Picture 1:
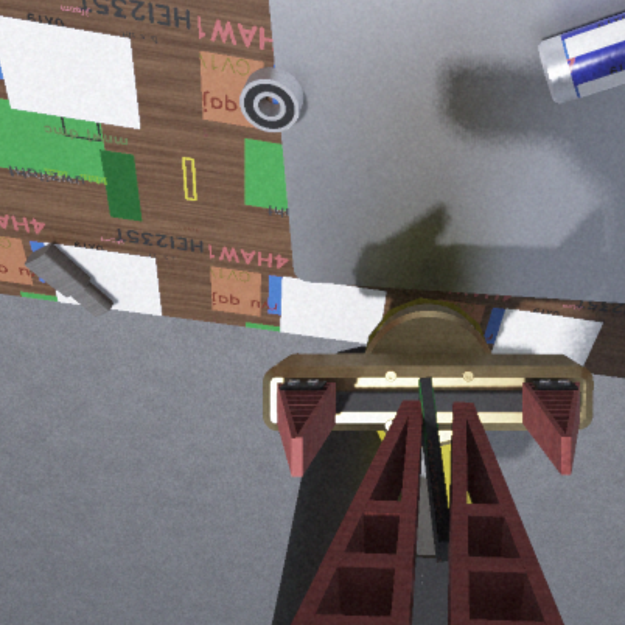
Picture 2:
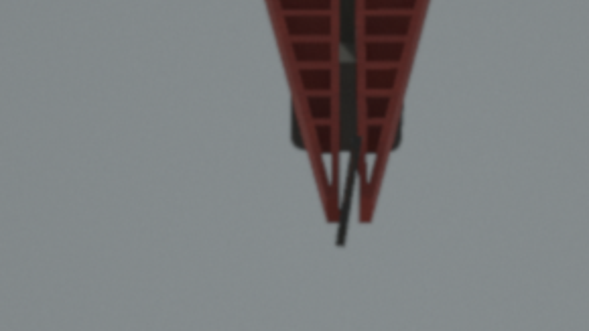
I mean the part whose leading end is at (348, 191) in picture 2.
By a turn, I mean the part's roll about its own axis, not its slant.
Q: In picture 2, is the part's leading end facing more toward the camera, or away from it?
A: Toward

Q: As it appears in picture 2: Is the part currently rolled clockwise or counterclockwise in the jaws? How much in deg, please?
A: 9.4° clockwise

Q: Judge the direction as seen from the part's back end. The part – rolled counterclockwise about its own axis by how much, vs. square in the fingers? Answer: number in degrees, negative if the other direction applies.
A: 9.4
